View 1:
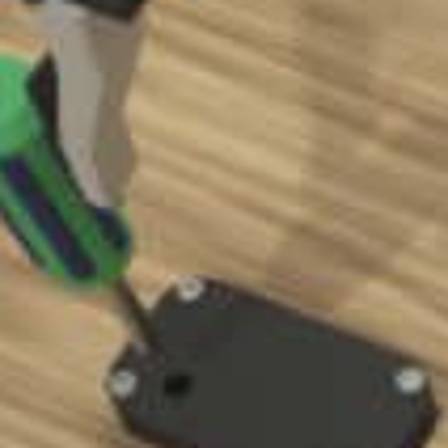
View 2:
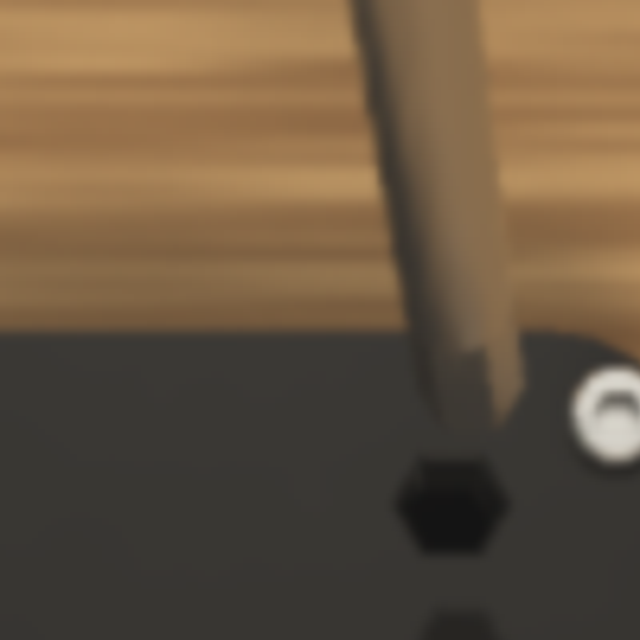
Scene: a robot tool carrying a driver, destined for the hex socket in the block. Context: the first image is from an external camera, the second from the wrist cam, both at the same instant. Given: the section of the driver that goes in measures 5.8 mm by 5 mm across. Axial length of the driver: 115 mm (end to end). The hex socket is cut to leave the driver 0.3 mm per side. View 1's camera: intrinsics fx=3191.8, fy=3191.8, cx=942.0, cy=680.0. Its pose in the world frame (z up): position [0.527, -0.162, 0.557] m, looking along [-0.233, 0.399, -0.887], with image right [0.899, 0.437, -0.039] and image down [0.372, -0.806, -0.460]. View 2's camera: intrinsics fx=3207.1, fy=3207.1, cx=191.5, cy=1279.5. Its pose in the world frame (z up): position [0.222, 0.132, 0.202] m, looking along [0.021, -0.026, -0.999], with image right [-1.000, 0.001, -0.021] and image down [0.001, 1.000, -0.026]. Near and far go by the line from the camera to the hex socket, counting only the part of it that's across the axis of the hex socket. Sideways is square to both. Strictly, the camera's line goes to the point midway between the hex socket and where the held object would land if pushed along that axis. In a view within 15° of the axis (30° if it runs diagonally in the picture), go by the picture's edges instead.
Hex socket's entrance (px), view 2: (451, 503)

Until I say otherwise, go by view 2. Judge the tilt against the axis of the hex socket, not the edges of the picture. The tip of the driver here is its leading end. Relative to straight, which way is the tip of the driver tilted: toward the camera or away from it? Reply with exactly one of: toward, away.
toward

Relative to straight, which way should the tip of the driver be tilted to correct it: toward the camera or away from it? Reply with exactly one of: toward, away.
away
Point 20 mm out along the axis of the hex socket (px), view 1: (152, 330)
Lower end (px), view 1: (151, 344)
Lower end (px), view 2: (471, 392)
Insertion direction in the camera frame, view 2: [0.02, 0.03, 1.00]
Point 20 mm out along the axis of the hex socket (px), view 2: (474, 404)
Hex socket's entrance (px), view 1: (177, 385)

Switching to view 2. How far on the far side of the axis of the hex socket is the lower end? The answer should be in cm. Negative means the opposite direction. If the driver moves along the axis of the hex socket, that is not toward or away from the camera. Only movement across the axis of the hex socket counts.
0.15

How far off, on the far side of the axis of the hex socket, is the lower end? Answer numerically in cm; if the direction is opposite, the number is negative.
0.15
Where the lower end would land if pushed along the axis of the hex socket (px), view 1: (173, 390)
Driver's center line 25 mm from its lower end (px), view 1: (121, 297)

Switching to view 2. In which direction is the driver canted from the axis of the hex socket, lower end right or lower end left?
Right

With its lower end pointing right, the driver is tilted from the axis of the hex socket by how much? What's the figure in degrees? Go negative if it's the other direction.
10
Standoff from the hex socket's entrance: 1.72 cm
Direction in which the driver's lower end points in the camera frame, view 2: [0.15, 0.20, 0.97]
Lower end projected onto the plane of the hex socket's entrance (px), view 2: (452, 478)

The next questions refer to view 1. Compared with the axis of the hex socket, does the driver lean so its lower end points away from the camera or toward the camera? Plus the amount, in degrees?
Away, 12°

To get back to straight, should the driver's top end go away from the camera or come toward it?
Away
